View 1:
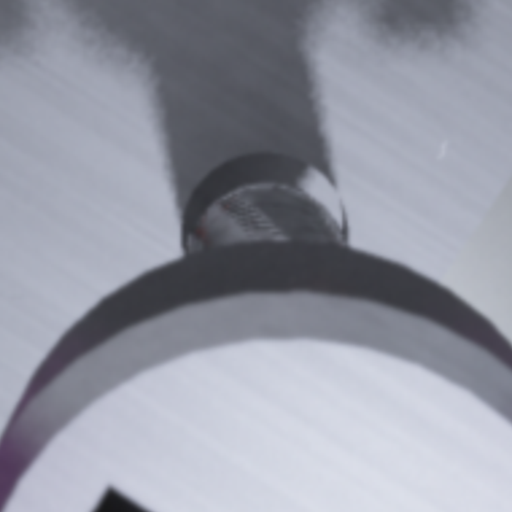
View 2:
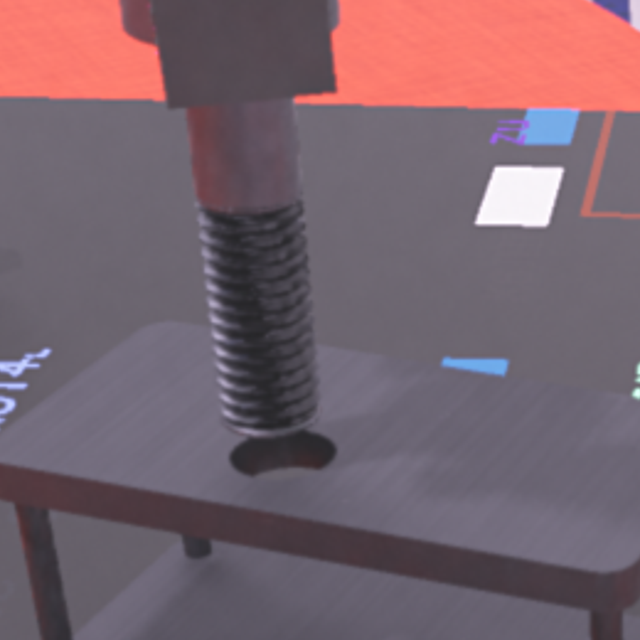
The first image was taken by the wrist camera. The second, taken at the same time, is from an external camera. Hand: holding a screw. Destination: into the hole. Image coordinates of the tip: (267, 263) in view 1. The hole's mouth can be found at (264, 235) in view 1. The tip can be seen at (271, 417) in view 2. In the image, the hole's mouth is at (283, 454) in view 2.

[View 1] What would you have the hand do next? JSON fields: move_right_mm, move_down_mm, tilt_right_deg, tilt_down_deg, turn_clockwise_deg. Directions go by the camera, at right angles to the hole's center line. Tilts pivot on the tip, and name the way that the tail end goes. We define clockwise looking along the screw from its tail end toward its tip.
{"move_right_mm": -0.1, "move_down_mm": -1.2, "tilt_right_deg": 1, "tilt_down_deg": 1, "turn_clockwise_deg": 0}
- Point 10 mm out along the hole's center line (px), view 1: (268, 260)
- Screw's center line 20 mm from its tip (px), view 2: (259, 298)
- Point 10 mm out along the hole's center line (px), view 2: (276, 397)
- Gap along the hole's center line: 7 mm
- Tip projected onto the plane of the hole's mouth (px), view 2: (275, 455)
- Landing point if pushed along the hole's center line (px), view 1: (265, 246)
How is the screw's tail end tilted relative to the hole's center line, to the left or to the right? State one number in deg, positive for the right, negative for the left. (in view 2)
1
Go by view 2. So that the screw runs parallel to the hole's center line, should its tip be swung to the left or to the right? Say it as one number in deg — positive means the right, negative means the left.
1
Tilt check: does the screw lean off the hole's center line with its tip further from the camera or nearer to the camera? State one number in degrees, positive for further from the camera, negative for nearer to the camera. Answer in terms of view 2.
-1
